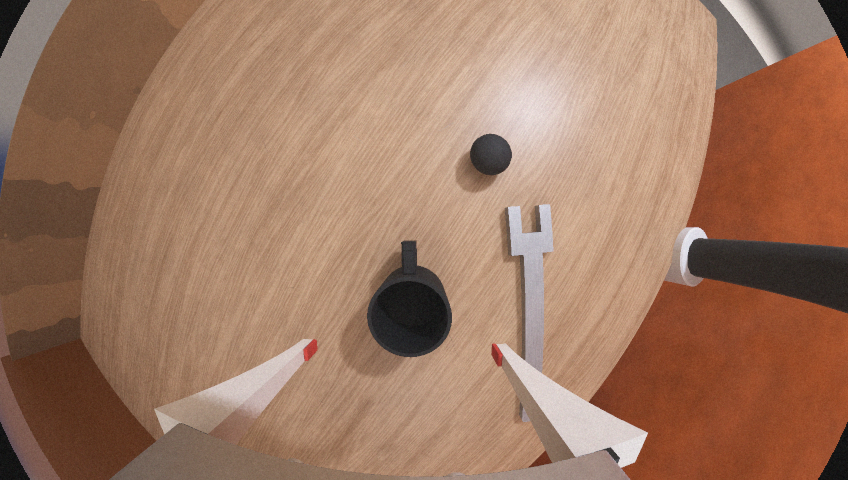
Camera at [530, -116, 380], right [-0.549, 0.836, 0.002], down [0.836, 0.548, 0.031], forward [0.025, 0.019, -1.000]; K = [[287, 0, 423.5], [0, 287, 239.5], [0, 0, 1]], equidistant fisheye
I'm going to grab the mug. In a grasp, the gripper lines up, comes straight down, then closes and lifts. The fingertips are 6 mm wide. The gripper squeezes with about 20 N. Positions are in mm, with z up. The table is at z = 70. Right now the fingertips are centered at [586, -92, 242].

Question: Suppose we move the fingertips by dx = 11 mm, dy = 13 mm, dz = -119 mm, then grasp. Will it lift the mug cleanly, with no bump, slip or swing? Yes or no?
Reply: Yes
